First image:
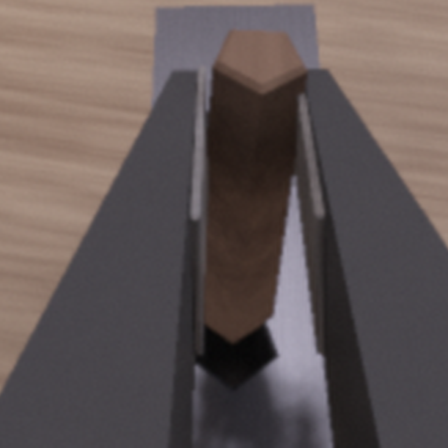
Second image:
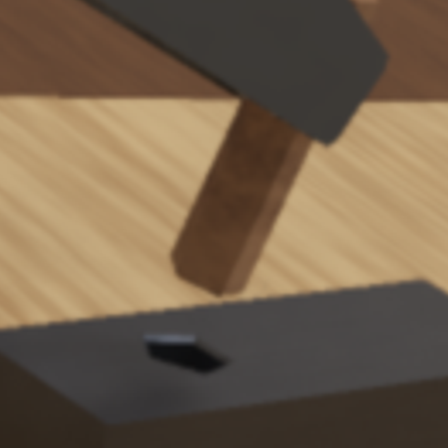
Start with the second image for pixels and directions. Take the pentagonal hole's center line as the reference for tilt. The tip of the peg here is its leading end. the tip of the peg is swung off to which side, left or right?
left
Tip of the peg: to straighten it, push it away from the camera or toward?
Away
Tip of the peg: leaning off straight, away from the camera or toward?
Toward
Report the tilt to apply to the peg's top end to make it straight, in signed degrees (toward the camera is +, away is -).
+5°
